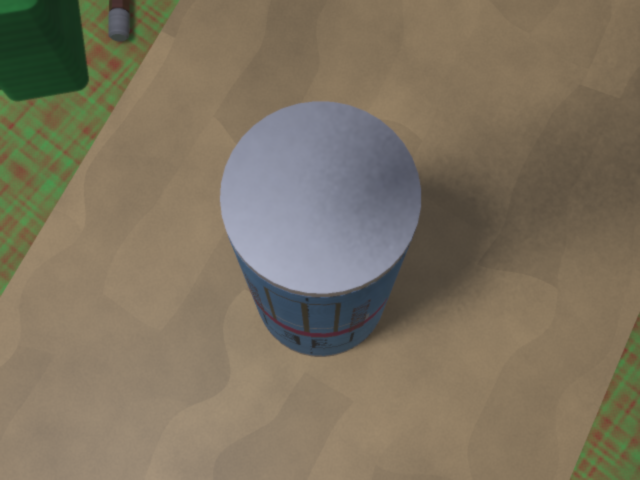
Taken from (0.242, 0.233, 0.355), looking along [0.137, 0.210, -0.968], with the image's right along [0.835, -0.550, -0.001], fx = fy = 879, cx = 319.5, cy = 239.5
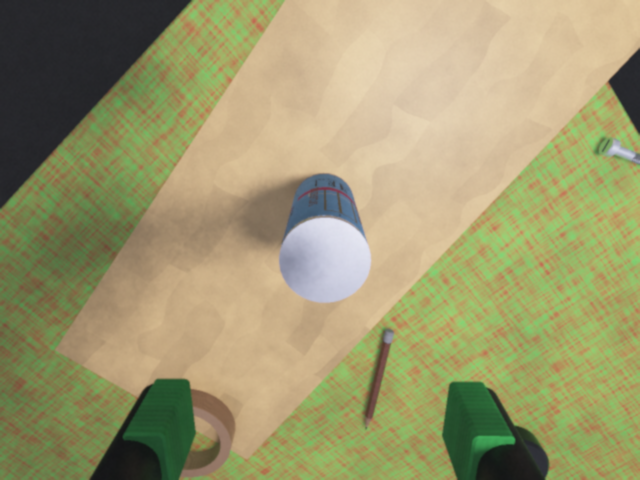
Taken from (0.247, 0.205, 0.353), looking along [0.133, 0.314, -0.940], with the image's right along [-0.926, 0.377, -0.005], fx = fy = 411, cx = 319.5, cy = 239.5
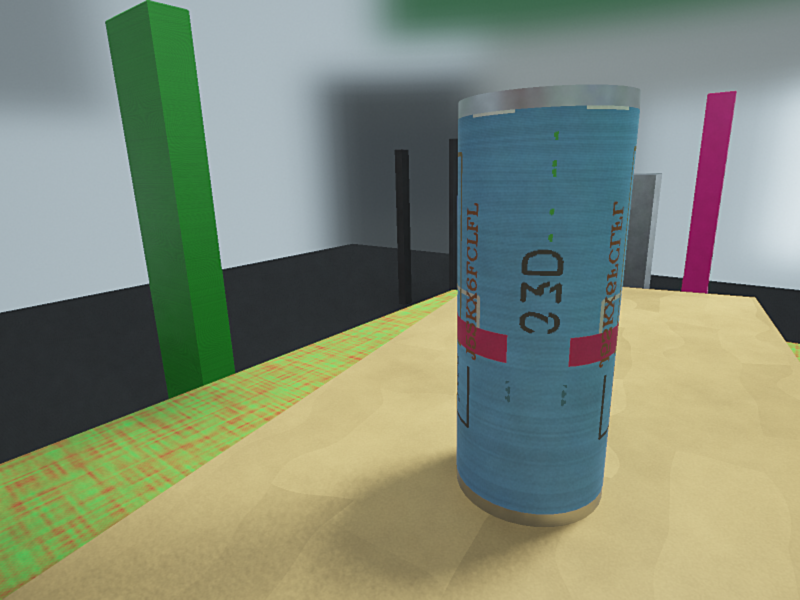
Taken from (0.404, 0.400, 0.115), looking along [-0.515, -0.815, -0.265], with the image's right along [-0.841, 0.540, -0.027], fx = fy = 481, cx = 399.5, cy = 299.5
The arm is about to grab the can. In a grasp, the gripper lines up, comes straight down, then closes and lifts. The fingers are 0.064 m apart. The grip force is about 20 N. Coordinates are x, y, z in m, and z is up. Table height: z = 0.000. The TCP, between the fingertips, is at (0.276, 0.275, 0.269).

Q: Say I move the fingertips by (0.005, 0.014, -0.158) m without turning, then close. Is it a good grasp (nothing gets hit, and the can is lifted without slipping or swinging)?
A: Yes.

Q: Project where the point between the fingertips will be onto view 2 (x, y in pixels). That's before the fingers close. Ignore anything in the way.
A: (321, 244)

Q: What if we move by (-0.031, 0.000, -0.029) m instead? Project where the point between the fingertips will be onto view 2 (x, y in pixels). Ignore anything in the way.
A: (412, 309)
